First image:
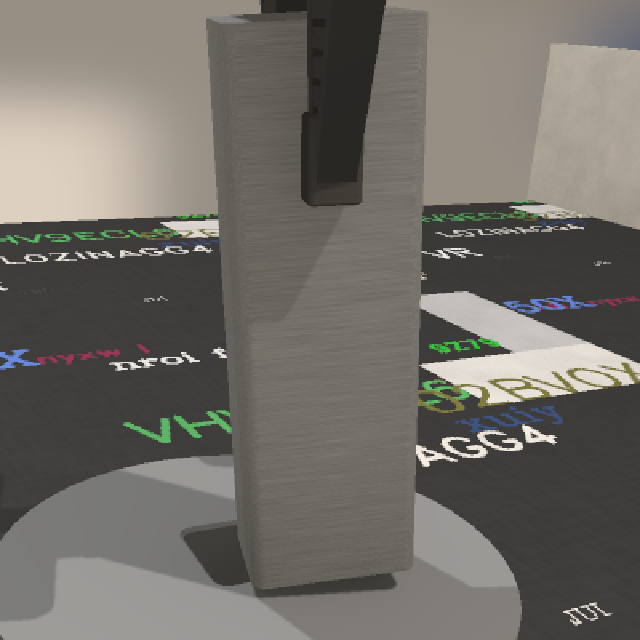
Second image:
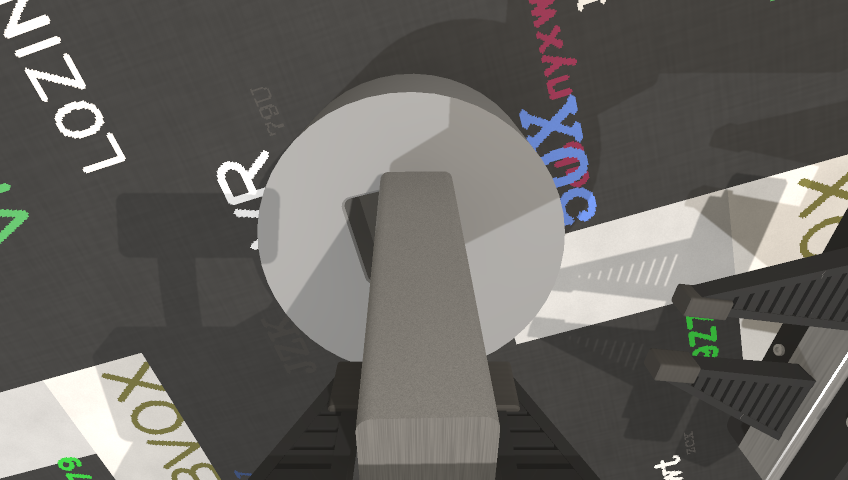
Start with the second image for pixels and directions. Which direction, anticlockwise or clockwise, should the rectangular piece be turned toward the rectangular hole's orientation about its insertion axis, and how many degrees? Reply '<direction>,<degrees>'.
anticlockwise,14
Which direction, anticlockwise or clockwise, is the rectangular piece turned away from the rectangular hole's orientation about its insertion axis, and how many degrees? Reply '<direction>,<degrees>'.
clockwise,14
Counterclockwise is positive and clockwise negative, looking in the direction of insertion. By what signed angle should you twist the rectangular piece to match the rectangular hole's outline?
+14°
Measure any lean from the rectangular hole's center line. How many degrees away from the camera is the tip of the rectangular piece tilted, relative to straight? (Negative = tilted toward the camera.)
-6°
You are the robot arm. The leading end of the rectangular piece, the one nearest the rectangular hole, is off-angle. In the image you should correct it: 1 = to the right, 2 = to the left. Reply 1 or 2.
1
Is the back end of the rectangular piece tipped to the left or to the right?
right
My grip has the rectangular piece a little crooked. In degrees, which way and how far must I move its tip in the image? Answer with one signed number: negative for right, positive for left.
-2°
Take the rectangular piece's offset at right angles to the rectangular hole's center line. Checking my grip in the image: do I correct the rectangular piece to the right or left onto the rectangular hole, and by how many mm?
Left, 11 mm
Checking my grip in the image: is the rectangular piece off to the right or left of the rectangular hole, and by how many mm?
Right, 11 mm
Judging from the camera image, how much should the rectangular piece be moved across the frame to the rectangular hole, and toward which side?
11 mm toward the left
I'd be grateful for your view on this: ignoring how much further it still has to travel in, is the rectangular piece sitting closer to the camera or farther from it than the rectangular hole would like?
closer
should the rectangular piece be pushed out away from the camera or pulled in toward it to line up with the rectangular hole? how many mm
pushed out away from the camera, 11 mm
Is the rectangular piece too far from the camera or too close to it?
Too close to the camera, by 11 mm.
